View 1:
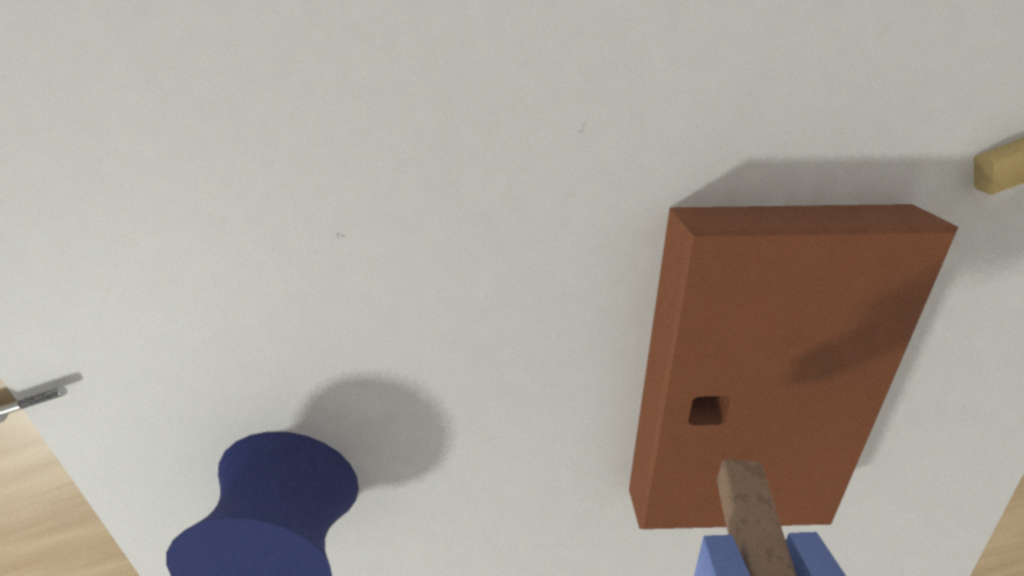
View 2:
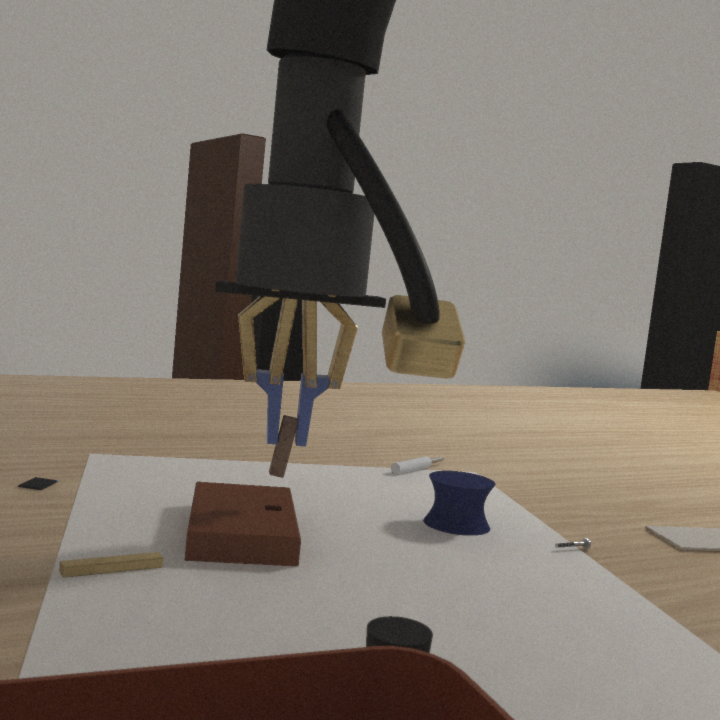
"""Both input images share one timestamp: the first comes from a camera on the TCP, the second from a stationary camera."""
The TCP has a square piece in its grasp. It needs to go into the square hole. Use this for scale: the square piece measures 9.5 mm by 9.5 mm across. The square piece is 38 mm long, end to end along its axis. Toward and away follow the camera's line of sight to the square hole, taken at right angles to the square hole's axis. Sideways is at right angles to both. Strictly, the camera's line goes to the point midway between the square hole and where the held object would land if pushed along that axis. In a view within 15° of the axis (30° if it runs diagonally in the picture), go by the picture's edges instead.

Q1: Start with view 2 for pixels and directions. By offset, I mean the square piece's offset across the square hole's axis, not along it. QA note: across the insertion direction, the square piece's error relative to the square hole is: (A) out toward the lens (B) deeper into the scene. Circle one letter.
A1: B

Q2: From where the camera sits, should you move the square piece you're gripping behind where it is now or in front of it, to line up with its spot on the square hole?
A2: In front

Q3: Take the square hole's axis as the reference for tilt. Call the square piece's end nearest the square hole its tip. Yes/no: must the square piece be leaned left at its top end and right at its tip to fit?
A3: yes

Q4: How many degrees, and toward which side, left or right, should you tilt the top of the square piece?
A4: 9 degrees, left

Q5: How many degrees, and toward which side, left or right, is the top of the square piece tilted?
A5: 9 degrees, right

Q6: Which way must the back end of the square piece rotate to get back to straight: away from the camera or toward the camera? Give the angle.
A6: Toward the camera, 5°

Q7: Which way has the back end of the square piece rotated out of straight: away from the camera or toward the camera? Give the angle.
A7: Away from the camera, 5°

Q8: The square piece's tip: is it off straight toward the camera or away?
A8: Toward, by 5°.
